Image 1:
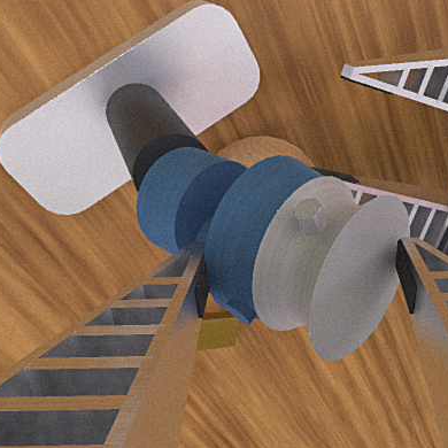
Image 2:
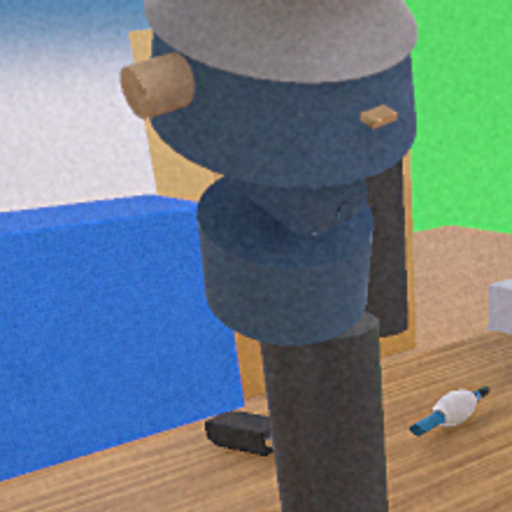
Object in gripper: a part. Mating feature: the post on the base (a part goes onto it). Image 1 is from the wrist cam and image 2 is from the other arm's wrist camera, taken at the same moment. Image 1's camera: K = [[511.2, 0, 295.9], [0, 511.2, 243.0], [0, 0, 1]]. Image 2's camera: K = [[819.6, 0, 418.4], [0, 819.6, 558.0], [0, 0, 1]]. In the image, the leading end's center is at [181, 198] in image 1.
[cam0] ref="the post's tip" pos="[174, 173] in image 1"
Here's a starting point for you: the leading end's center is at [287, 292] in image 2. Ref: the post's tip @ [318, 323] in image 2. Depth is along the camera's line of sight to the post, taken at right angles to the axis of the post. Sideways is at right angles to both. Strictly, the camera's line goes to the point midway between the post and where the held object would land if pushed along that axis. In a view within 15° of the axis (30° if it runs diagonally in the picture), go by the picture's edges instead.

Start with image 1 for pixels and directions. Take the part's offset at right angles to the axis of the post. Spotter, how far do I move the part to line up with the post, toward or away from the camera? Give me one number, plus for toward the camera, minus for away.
+5.1 mm

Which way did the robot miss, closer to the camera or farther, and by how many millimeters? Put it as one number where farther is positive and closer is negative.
+5.1 mm

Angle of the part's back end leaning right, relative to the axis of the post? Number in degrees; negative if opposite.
24

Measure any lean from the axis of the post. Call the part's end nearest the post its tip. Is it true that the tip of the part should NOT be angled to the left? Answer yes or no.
yes
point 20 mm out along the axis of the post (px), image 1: [191, 199]
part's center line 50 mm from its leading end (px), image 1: [315, 258]
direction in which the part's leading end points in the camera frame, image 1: [-0.76, -0.33, 0.56]
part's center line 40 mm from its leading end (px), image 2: [285, 74]
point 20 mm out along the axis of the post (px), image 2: [308, 215]
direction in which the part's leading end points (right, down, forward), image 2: [-0.12, 0.57, 0.81]
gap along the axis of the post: 6.6 mm
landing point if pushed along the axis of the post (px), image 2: [290, 327]
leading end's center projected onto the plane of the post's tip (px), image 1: [176, 190]

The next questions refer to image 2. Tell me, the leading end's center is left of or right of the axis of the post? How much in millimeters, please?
left, 5.5 mm

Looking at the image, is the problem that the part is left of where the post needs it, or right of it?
It's left of it.
